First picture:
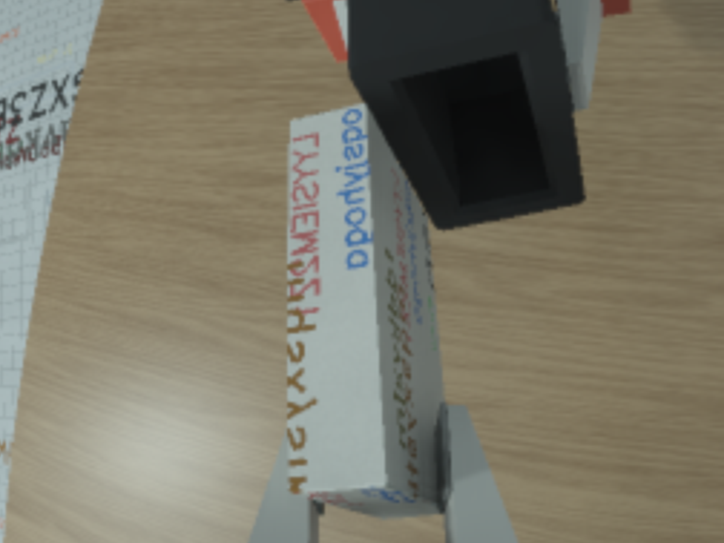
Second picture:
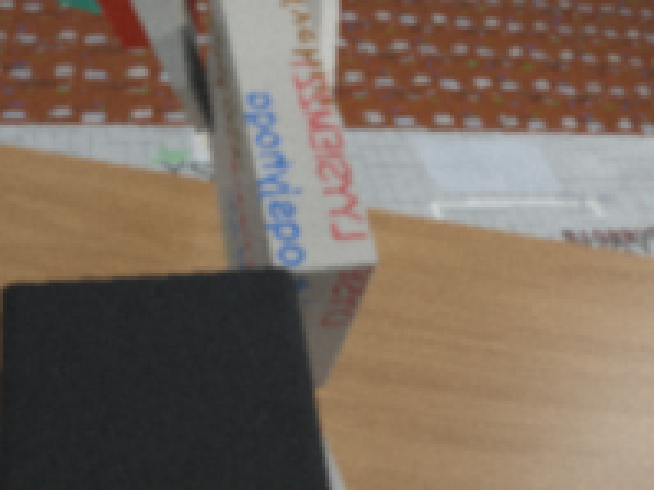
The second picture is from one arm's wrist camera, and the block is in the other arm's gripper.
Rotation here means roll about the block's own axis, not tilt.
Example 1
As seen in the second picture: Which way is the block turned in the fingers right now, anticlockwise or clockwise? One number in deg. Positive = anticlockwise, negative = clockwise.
-17
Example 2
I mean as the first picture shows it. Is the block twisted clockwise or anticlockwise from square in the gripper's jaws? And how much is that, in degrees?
17° anticlockwise
